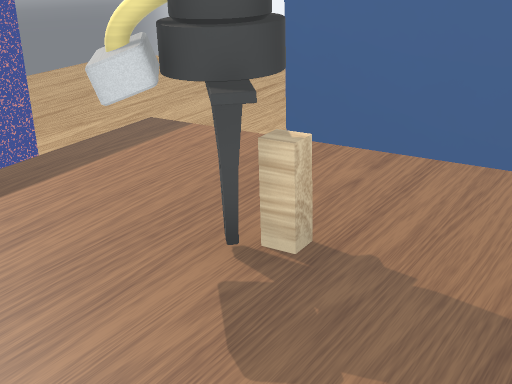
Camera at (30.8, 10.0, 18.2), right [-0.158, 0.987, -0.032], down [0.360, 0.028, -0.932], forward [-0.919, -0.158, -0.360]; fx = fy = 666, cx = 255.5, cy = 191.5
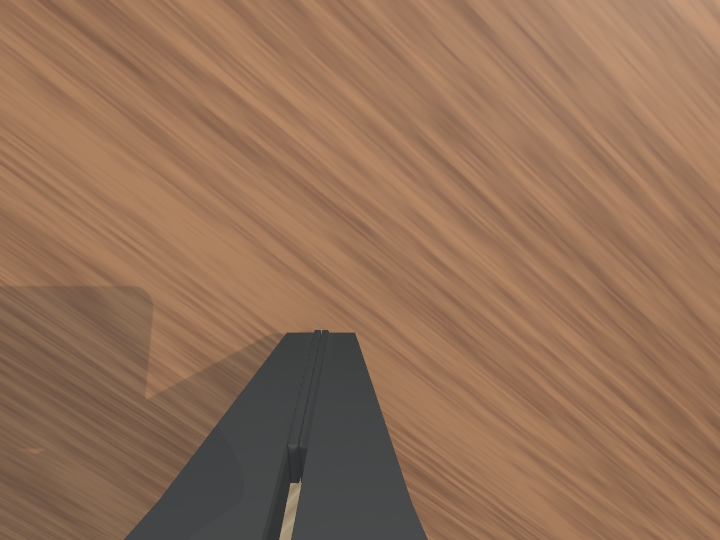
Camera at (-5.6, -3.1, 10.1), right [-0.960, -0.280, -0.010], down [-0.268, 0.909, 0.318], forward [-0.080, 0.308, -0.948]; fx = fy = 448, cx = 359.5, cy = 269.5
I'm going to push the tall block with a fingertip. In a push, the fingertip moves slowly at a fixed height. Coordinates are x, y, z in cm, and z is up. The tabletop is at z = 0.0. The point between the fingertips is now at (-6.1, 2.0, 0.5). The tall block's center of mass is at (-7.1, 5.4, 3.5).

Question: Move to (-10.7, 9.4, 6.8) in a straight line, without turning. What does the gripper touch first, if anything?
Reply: The tall block
